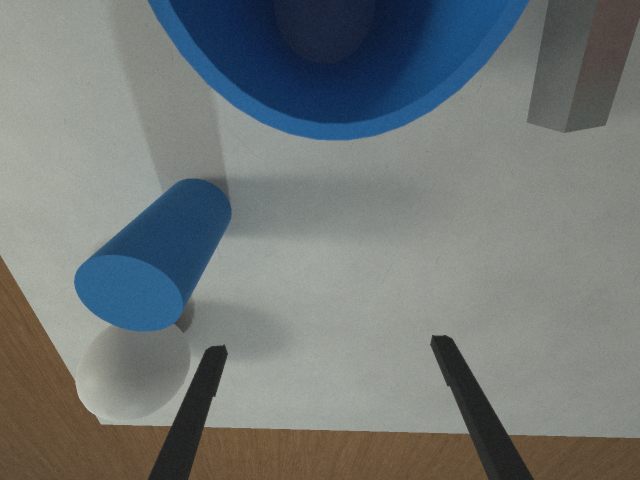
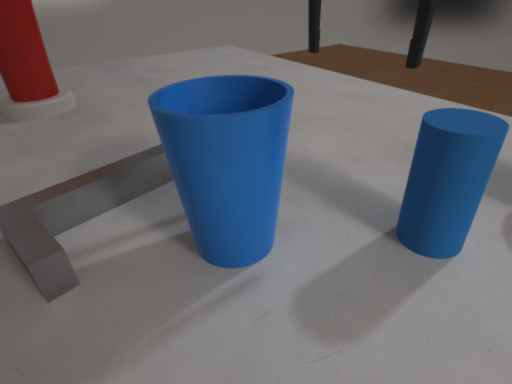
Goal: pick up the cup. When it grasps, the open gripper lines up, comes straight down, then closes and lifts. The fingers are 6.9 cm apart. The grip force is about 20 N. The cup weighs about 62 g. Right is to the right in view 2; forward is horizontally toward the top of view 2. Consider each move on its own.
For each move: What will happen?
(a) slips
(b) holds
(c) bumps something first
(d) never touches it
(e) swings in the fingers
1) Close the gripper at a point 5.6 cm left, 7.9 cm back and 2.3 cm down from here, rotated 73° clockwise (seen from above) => a
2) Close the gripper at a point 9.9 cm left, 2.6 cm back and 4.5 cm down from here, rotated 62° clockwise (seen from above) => c
